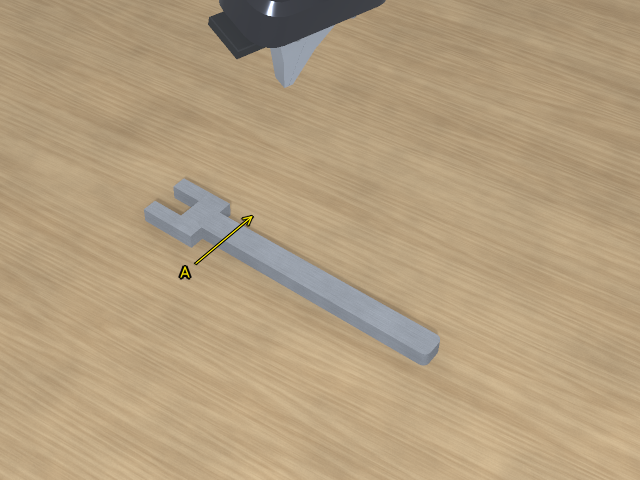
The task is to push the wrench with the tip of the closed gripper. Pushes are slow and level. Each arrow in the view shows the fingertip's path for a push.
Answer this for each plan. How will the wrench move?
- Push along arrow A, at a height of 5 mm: It slides, and turns clockwise by about 20° (seen from above).
